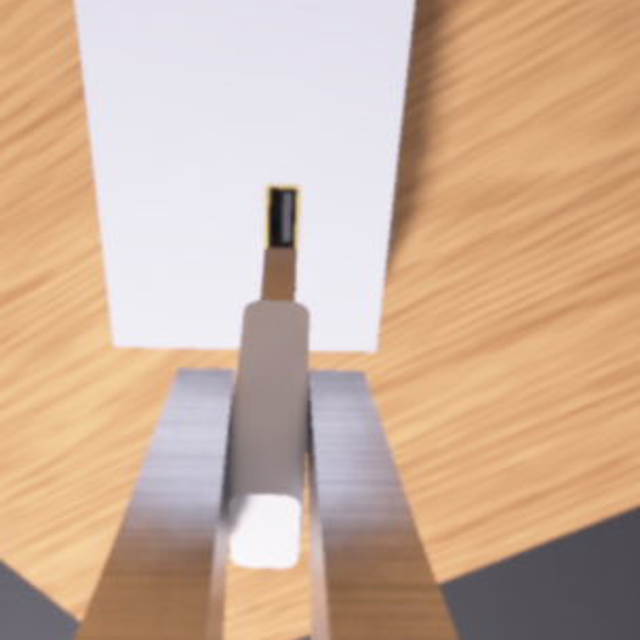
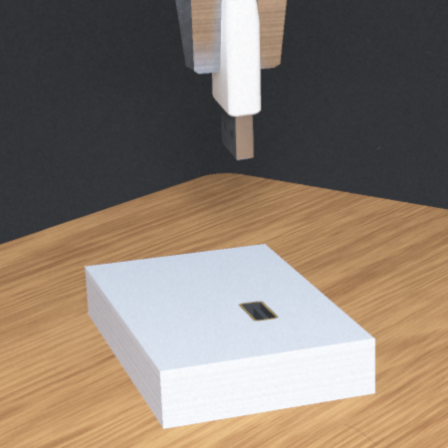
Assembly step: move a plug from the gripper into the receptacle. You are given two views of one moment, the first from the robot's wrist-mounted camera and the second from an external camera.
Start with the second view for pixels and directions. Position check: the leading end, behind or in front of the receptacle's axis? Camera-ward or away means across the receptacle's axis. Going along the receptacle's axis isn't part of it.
Behind
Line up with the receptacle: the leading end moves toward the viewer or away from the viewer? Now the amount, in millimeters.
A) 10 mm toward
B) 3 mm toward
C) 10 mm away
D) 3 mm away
A
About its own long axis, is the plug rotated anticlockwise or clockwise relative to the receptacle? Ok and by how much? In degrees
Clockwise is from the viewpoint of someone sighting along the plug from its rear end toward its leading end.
0 deg
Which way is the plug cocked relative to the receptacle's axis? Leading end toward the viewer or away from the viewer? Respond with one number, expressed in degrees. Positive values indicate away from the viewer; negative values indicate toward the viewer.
+10
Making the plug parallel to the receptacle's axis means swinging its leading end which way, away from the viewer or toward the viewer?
Toward
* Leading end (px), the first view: [280, 281]
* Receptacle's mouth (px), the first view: [282, 219]
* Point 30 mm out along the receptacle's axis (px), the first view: [282, 311]
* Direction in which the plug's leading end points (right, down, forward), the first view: [0.04, -0.73, 0.69]
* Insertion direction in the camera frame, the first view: [-0.01, -0.61, 0.80]
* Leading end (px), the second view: [237, 150]
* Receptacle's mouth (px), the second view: [258, 311]
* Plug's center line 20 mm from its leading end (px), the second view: [235, 73]
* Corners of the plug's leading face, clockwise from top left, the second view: [221, 142], [238, 139], [254, 158], [236, 160]
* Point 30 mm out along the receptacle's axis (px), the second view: [254, 195]
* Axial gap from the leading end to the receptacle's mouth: 39 mm
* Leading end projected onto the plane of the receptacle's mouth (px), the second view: [242, 298]
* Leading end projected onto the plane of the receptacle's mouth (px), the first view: [280, 163]
